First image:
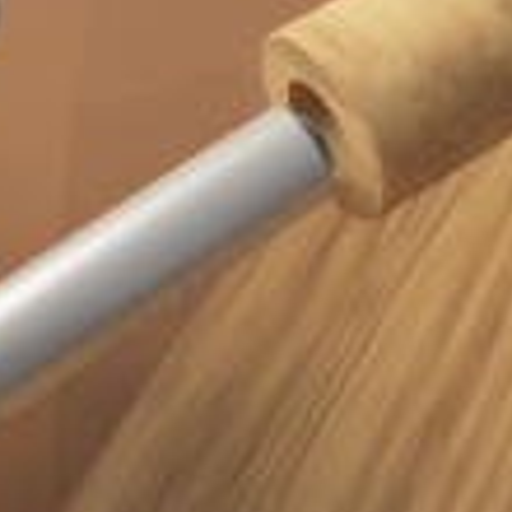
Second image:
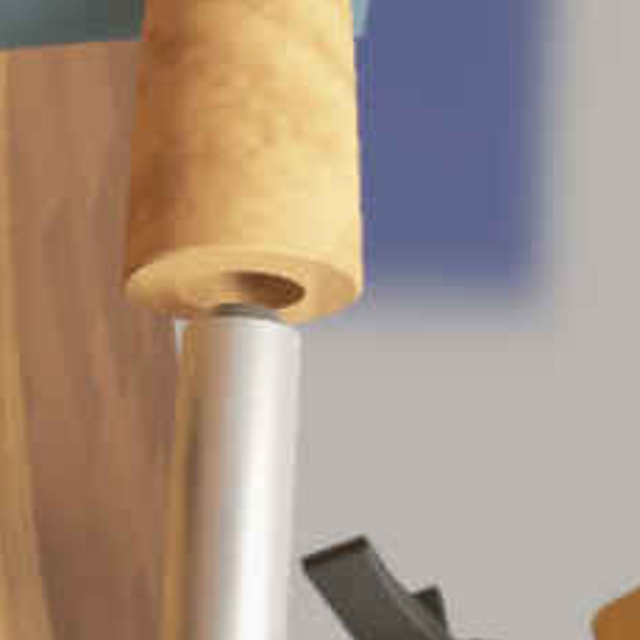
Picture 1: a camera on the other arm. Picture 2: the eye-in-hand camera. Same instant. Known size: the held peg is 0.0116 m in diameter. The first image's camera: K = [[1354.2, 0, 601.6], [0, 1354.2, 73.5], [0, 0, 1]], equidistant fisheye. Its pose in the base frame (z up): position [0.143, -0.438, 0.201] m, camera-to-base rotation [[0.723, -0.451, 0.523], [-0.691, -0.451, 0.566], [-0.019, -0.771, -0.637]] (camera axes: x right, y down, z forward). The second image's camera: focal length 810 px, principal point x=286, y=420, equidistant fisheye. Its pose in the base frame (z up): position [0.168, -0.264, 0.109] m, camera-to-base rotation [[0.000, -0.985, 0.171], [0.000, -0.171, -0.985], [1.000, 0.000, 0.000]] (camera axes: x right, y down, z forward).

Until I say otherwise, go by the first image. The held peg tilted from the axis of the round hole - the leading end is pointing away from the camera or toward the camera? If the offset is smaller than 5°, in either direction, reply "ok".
ok

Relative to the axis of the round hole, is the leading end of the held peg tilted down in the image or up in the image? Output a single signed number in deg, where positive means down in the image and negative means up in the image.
-2.5

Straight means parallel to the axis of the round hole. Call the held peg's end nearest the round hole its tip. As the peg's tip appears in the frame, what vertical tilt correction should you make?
Tip tilted down

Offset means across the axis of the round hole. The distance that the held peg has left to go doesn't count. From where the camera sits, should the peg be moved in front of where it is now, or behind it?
behind

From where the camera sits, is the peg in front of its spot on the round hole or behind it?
in front
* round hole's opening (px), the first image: x=319, y=130
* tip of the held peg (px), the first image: x=315, y=144
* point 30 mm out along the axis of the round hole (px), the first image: x=83, y=268
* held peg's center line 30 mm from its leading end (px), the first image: x=82, y=297
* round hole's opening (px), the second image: x=241, y=293
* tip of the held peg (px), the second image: x=242, y=314
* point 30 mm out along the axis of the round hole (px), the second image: x=239, y=608
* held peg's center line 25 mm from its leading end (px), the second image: x=227, y=571
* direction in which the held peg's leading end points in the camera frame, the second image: [0.05, -0.99, 0.16]
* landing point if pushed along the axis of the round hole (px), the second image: x=242, y=298
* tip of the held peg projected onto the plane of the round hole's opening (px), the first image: x=328, y=137
